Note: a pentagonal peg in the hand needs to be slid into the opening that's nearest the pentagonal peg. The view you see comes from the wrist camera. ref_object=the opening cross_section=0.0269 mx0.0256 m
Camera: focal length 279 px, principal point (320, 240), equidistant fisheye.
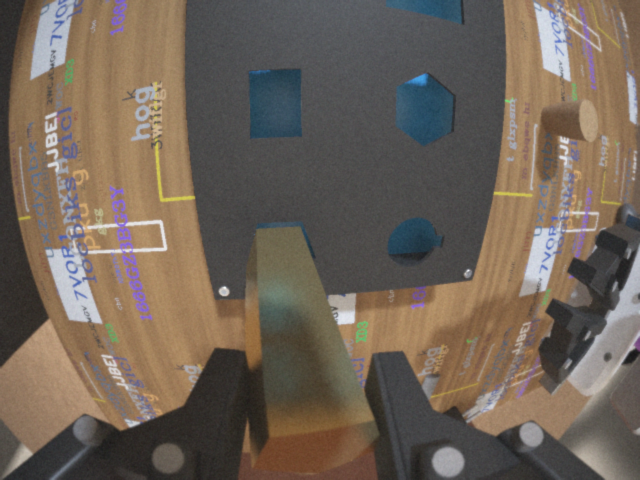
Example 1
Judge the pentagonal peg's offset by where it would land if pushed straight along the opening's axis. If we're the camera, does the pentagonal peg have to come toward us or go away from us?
away from us
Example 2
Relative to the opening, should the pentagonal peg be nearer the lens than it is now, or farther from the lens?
Farther
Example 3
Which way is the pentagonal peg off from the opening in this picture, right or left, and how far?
Left, 0.7 mm
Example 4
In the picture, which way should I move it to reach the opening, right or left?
right
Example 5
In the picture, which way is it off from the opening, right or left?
left
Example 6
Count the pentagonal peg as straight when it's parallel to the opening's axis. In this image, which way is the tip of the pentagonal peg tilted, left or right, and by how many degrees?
Left, 6 degrees
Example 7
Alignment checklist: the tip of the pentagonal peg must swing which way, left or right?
right
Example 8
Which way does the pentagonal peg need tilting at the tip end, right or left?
Right
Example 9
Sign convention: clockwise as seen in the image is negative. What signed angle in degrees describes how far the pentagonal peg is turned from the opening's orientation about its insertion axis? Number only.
-2
